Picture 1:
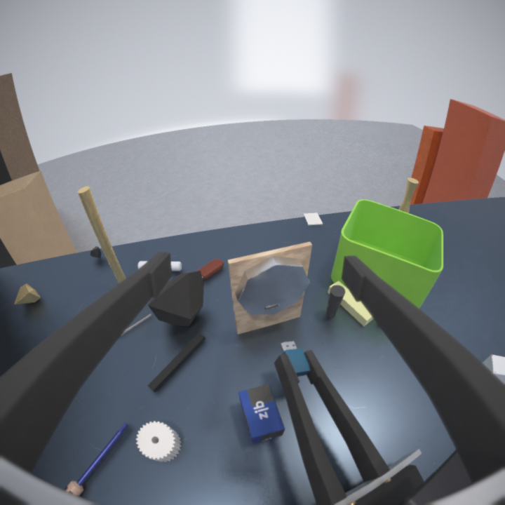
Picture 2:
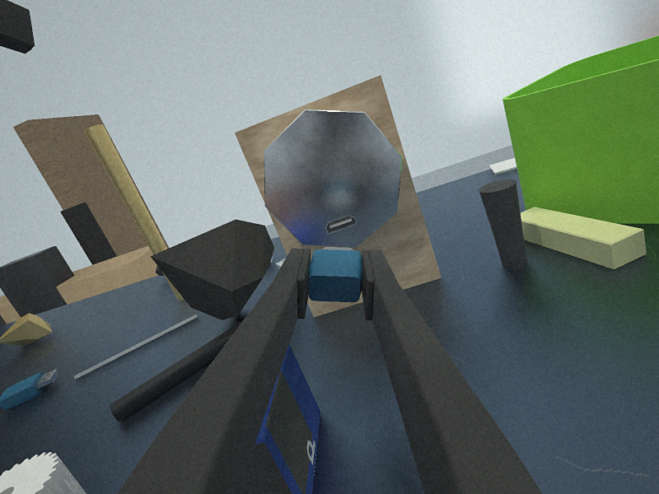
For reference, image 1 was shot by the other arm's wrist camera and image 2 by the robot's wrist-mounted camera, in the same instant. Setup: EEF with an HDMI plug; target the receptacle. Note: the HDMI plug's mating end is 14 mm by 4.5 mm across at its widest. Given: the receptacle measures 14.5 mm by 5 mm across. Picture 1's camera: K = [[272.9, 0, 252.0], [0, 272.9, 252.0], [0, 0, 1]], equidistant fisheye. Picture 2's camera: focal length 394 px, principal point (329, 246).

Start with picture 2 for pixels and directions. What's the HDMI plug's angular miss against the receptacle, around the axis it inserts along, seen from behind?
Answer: 21 degrees clockwise

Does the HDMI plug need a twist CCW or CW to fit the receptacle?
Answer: It needs a 21° twist CCW.

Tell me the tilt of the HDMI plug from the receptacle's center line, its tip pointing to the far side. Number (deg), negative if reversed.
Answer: -1

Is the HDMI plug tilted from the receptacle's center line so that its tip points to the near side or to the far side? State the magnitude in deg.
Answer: 1° to the near side

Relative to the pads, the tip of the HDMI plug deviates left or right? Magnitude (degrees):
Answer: 2° right

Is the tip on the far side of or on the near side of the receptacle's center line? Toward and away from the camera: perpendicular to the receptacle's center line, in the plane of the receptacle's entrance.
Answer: Near side

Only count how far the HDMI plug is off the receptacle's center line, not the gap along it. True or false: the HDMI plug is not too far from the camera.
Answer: True
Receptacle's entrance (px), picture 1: (271, 306)
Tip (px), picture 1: (287, 342)
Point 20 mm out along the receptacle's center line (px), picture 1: (279, 323)
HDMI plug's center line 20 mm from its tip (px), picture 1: (295, 363)
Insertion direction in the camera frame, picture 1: [-0.29, -0.63, 0.72]
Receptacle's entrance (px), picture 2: (340, 223)
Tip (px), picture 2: (338, 252)
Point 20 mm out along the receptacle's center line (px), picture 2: (340, 236)
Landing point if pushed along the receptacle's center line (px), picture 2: (339, 222)
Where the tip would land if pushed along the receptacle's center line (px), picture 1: (271, 306)
